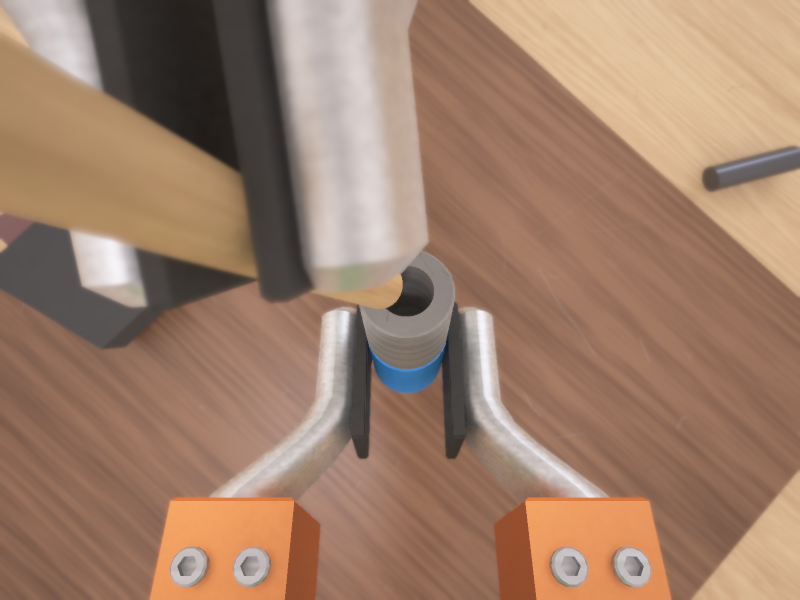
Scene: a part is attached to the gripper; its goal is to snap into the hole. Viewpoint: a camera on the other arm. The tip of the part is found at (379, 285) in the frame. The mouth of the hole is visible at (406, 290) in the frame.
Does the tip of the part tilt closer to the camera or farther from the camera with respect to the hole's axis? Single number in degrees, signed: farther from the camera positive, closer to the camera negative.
16
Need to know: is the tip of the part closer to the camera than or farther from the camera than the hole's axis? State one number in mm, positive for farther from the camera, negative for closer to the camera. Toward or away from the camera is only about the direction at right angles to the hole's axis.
-1.0
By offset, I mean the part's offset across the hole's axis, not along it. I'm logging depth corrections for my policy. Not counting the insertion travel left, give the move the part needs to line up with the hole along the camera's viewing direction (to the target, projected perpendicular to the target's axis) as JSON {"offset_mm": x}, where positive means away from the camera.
{"offset_mm": 1.0}
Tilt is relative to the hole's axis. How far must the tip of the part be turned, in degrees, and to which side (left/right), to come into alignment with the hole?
15 degrees, left
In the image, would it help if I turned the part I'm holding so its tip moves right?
No
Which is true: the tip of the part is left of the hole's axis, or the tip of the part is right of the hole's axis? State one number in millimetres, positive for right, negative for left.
-3.6
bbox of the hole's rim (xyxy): [378, 265, 434, 316]
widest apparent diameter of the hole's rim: 56 px
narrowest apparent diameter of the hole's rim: 51 px
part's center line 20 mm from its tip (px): (318, 259)
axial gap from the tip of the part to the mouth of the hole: 4.6 mm
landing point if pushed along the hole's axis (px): (381, 298)
